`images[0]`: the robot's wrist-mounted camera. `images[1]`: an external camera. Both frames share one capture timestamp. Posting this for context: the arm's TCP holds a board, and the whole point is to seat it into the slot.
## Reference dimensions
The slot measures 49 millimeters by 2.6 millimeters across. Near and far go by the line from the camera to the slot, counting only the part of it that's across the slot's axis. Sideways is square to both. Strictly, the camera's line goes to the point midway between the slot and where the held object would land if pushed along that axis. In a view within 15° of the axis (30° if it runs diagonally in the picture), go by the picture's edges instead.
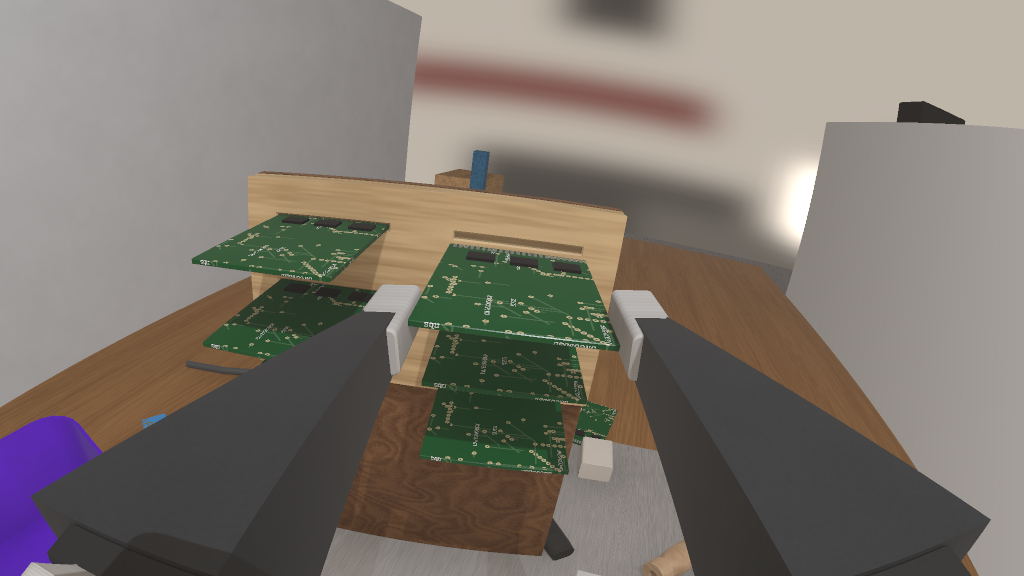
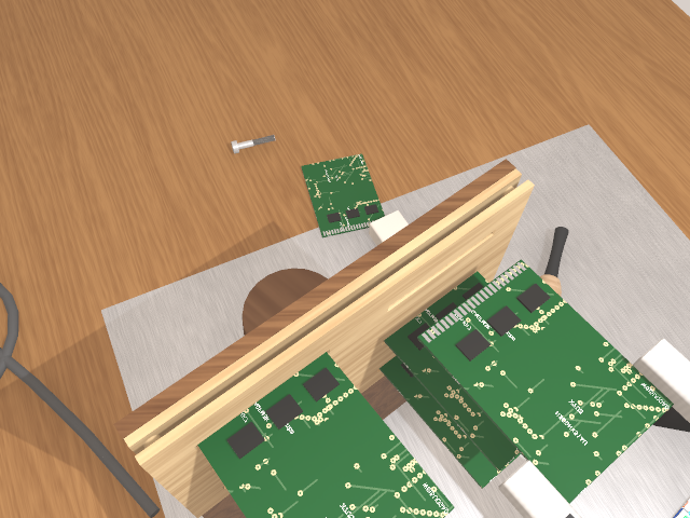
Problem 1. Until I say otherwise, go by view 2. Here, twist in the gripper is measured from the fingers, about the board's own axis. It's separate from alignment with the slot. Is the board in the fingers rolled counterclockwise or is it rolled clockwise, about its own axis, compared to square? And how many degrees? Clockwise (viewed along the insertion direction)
6.1° clockwise
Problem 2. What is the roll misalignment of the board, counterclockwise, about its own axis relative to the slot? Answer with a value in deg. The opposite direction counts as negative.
0.0
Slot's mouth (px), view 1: (518, 243)
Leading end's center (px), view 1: (517, 253)
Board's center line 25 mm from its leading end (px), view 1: (516, 276)
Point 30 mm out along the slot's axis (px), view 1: (517, 267)
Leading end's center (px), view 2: (470, 297)
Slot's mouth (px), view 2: (443, 269)
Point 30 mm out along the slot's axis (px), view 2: (505, 332)
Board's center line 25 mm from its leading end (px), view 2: (524, 352)
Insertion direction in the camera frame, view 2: [-0.62, -0.68, 0.39]
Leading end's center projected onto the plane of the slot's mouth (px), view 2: (443, 269)
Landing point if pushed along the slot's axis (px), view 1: (517, 243)
